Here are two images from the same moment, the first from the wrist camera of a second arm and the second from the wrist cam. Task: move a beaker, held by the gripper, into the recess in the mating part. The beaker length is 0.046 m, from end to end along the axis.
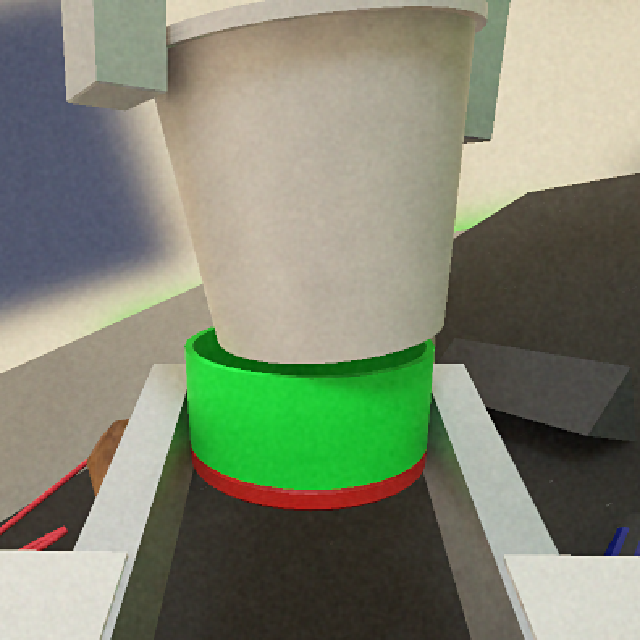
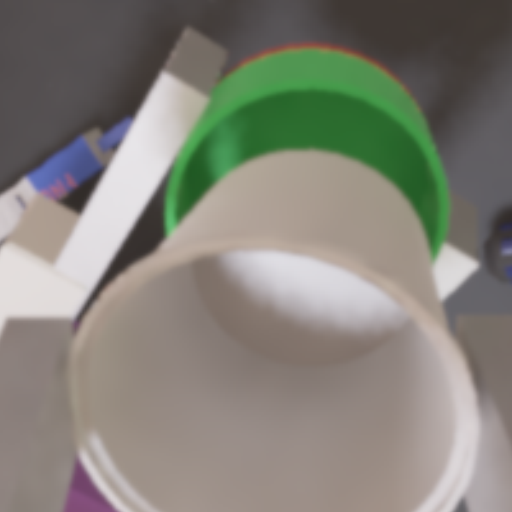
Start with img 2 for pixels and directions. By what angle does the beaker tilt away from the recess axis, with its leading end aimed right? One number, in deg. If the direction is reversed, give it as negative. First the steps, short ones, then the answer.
Leading end at (305, 266)
30 mm back along its center line: (280, 360)
If it were straight, that would be at (305, 361)
The difference has a component of 24.3 px left
At about 7.05 px/mm, that's 24.3 / 7.05 = 3.4 mm
Its back end leans asin(3.4 / 30) = 7° that way, so its leading end points right
=> 7
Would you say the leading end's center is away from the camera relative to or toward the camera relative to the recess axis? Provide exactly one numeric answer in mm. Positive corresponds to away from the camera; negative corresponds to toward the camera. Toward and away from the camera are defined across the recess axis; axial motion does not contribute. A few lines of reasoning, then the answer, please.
Img 2: leading end at (305, 266), recess at (305, 220)
Img 1: leading end at (328, 324), recess at (308, 340)
Let g be the gap along the axis, d the offset away from img 2's camera, and s the offset to the right in img 2
s ≈ 0.0 mm
In img 2 it looks 7.8 mm out along the axis: 0.4 g + 0.91 d = 7.8
In img 1 it looks 3.0 mm out along the axis: 0.97 g - 0.2 d + 0.14 s = 3.0
Solving: g = 4.5 mm, d = 6.6 mm
=> 6.6
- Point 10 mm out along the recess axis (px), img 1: (308, 289)
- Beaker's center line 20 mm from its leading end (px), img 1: (320, 212)
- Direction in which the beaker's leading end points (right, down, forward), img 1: [0.10, 0.93, 0.36]
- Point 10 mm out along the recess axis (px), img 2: (305, 245)
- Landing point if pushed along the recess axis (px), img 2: (305, 255)
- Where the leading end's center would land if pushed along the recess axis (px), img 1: (328, 348)
